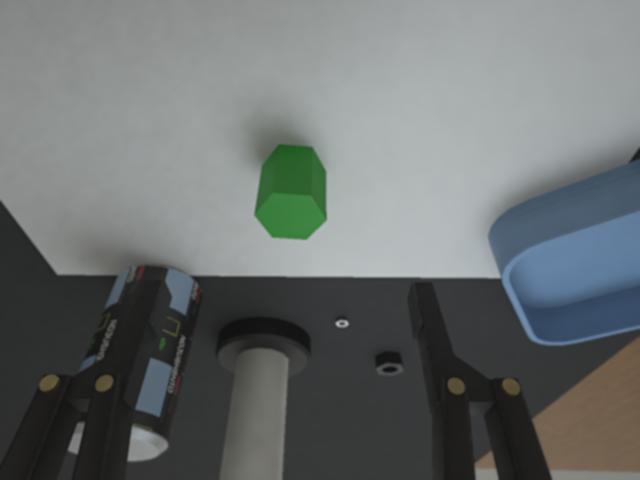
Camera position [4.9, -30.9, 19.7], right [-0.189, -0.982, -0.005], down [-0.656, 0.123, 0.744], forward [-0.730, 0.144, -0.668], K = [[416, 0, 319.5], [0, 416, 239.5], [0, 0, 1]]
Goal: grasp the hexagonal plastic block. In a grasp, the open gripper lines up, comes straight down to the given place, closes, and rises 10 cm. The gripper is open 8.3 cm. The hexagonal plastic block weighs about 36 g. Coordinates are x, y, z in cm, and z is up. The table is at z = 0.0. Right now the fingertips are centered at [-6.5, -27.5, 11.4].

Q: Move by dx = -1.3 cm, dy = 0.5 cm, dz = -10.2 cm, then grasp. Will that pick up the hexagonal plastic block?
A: No.
